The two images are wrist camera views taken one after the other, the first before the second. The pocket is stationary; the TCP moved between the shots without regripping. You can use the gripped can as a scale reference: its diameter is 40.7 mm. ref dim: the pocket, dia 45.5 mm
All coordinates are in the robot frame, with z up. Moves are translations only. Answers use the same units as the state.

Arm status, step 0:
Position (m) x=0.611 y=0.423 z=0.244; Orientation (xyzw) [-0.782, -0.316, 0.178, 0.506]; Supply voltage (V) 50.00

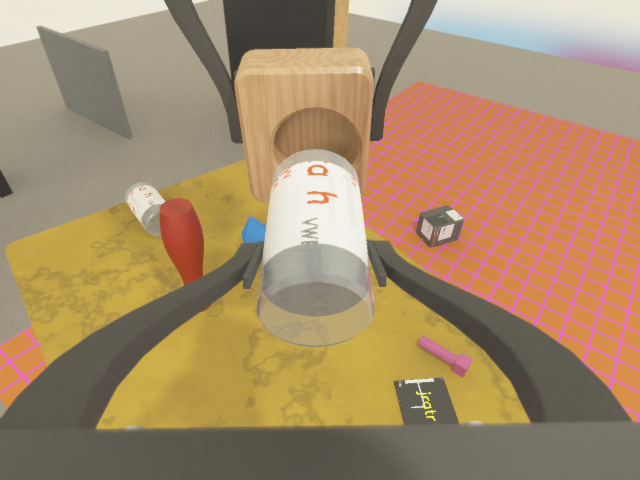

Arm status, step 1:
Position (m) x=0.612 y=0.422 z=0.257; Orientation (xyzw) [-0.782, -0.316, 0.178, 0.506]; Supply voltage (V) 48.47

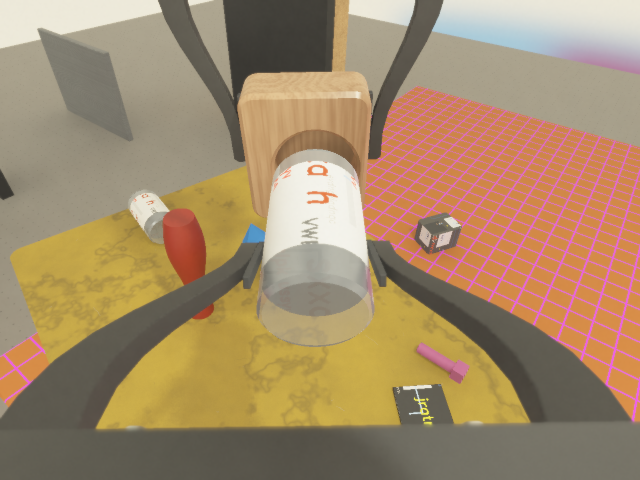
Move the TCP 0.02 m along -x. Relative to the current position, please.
x=-0.020 y=0.000 z=0.000
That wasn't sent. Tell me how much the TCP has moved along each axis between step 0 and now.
x=0.001 y=-0.001 z=0.013
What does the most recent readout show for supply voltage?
48.47 V
